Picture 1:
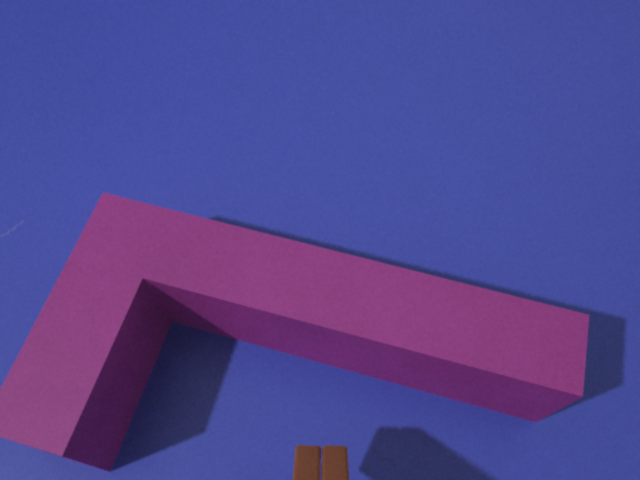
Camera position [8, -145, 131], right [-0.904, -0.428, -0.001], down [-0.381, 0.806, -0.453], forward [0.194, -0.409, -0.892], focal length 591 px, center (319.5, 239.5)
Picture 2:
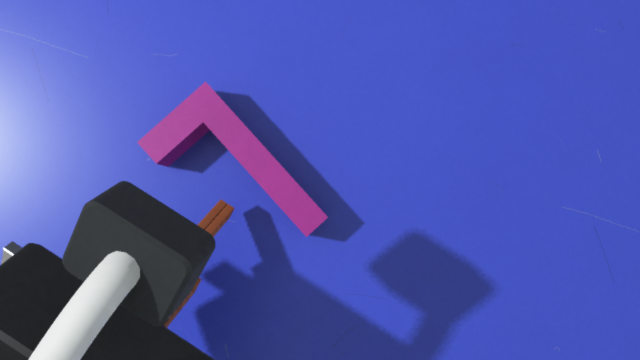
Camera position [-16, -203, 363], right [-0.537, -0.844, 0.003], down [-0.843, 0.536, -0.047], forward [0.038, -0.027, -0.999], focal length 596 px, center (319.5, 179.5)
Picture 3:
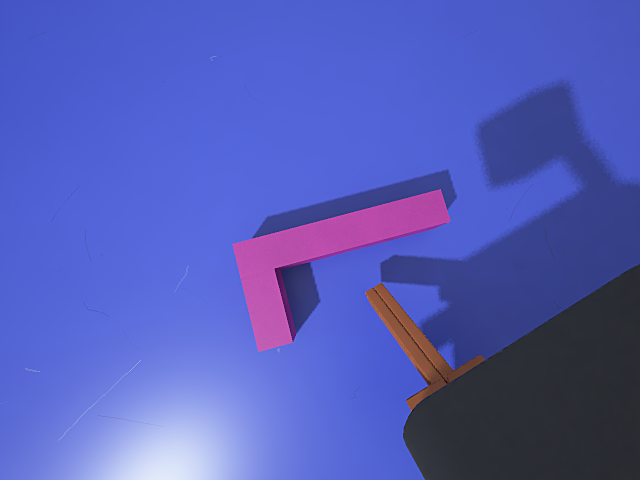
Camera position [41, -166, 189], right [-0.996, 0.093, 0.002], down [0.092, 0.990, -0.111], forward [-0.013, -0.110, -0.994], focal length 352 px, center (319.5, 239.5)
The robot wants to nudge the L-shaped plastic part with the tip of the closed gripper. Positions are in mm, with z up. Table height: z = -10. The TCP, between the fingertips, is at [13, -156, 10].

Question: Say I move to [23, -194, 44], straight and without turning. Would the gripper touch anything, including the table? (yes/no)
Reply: no

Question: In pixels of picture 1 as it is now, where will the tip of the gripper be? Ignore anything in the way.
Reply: [364, 201]

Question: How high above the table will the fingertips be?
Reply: 54 mm
